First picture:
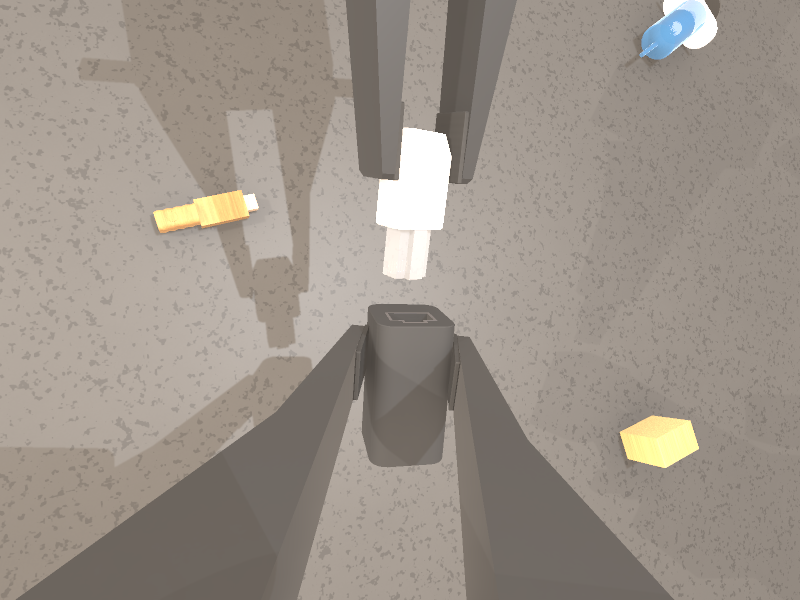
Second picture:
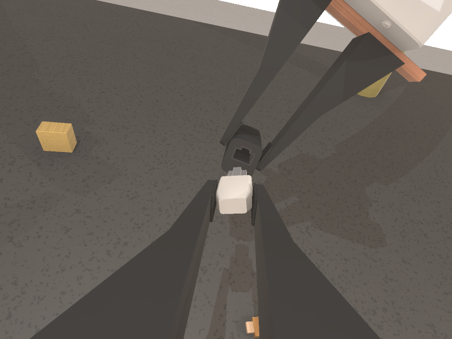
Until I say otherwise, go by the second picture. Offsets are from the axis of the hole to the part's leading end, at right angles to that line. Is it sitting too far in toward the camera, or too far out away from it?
Too far out away from it
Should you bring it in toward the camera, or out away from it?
In toward the camera
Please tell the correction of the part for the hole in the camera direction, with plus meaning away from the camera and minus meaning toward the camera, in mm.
-9.1 mm
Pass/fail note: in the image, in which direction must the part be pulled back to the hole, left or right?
Right
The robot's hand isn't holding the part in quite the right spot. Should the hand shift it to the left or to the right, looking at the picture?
It should shift it to the right.
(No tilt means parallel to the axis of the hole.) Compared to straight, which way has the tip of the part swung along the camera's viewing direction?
Away from the camera
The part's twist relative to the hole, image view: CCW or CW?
CCW
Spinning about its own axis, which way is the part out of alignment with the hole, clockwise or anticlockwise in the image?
It's out anticlockwise.
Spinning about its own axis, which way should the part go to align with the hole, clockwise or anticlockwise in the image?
It should go clockwise.
